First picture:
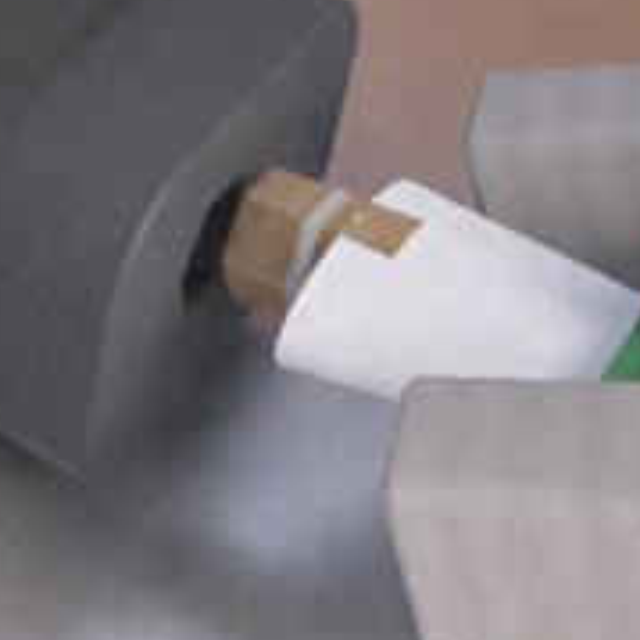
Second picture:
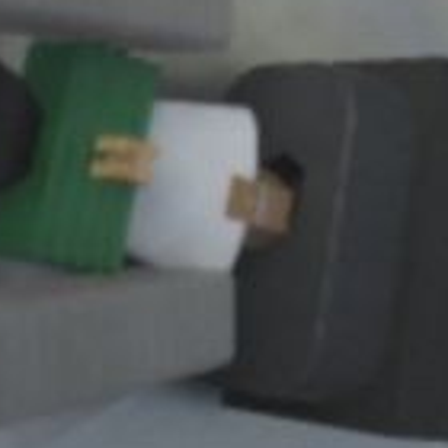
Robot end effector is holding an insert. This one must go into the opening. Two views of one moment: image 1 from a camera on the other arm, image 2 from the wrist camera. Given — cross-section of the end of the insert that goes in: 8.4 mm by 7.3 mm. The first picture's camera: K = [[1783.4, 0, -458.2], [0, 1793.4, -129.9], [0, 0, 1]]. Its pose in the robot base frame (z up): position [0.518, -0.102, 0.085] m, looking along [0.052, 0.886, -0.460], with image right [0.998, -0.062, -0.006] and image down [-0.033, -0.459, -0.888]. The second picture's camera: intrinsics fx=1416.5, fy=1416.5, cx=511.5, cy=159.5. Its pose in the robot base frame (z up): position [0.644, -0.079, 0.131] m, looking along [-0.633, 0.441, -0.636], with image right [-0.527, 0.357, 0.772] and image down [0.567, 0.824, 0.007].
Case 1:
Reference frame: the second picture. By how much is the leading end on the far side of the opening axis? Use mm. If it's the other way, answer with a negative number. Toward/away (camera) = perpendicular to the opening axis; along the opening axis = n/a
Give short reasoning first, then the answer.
The second picture: leading end at x=265, y=211, opening at x=276, y=190
The first picture: leading end at x=251, y=231, opening at x=214, y=243
Let g be the gap along the axis, d the offset away from the second picture's camera, and s the offset downward in the second picture
s ≈ 2.4 mm
In the second picture it looks 0.6 mm out along the axis: 0.76 g + 0.65 d - 0.01 s = 0.6
In the first picture it looks -1.6 mm across the axis (down is positive): 0.86 d - 0.51 s = -1.6
Solving: g = 1.2 mm, d = -0.4 mm
=> -0.4
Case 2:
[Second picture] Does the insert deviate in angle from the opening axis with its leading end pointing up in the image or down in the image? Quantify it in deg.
down, 3 degrees
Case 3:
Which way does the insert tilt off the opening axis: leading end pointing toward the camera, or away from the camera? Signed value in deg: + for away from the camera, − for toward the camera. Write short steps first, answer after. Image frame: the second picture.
Leading end at x=265, y=211
30 mm back along its center line: x=30, y=143
If it were straight, that would be at x=12, y=154
The difference has a component of 13.8 px toward the camera
At about 6.05 px/mm, that's 13.8 / 6.05 = 2.3 mm
Its rear end leans asin(2.3 / 30) = 4° that way, so its leading end points away from the camera
=> 4
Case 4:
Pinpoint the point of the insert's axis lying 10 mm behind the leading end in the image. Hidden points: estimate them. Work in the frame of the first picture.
x=421, y=297
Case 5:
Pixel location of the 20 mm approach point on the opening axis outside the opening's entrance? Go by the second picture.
x=120, y=153
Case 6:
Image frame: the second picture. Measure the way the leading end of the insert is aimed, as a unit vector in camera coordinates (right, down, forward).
[0.55, 0.23, 0.80]
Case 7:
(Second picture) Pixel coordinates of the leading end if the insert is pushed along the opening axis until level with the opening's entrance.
x=273, y=213
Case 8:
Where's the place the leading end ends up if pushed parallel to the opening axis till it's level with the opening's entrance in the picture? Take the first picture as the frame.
x=231, y=222
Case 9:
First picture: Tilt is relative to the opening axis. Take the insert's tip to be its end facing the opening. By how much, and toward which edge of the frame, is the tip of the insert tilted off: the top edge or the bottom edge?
2° toward the bottom edge
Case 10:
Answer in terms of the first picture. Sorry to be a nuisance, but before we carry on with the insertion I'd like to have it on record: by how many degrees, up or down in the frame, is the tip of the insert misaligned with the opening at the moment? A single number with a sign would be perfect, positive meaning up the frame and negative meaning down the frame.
-2°
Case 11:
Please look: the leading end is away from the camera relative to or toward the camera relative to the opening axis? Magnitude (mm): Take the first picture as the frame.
away, 1.8 mm
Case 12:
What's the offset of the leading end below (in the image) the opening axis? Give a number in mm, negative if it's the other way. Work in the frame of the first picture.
-1.6
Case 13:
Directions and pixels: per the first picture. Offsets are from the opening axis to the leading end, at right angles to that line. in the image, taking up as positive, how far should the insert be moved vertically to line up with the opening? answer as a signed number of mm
-1.6 mm
